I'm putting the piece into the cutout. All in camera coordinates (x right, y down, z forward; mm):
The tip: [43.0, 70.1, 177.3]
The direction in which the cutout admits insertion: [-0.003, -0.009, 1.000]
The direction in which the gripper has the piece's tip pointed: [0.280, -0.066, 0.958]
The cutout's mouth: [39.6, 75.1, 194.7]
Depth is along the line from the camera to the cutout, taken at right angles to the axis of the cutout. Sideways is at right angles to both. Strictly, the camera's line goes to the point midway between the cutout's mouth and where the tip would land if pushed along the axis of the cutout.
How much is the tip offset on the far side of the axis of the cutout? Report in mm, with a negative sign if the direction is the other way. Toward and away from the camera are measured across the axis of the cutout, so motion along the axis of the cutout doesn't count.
-2.9

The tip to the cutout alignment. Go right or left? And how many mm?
Left, 5.4 mm

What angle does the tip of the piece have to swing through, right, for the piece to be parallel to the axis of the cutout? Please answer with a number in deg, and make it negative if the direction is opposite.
-16
